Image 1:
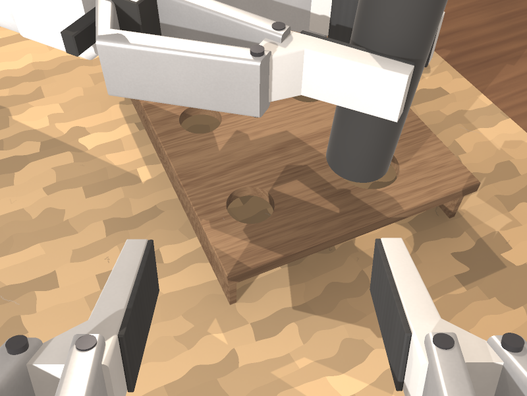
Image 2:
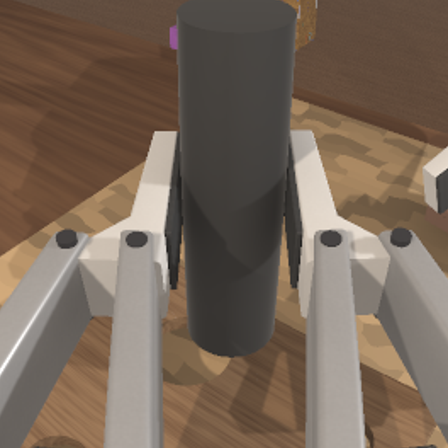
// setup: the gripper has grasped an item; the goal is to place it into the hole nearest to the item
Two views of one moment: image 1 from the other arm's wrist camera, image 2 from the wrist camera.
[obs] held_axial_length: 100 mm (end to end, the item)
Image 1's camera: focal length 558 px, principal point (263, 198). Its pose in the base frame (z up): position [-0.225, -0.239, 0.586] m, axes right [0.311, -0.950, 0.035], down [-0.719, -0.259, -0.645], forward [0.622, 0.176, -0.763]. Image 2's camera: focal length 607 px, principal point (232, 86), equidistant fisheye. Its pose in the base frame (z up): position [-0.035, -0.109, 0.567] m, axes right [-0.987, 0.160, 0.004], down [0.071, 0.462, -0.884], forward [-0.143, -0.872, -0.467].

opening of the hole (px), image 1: (367, 164)
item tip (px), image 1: (357, 158)
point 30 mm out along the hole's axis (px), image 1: (380, 114)
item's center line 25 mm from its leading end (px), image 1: (370, 114)
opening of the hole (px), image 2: (187, 349)
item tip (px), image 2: (231, 324)
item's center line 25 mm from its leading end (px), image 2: (232, 266)
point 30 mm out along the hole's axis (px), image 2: (182, 289)
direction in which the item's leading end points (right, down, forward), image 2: [-0.01, 0.90, 0.44]
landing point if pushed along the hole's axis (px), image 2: (230, 355)
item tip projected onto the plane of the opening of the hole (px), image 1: (351, 184)

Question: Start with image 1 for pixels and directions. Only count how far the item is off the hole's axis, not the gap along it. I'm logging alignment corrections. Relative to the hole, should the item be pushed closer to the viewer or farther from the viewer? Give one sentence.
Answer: It should be pushed farther from the viewer.

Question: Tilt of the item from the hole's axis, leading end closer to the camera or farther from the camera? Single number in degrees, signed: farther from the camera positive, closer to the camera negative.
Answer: 1

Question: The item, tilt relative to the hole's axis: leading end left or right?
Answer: left

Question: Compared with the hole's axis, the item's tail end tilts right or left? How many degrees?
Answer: 2° right
